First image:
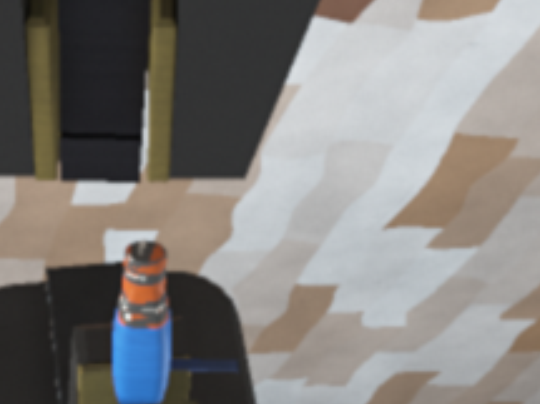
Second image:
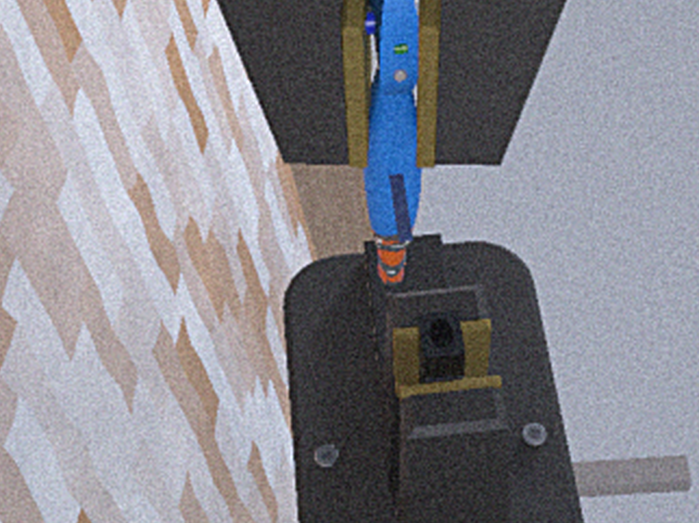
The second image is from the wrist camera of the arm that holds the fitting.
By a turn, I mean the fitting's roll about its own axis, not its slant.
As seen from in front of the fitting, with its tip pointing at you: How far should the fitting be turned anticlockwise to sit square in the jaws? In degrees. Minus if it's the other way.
8
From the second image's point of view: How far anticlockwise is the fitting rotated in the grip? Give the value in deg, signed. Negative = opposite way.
8
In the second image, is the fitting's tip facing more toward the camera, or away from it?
Away
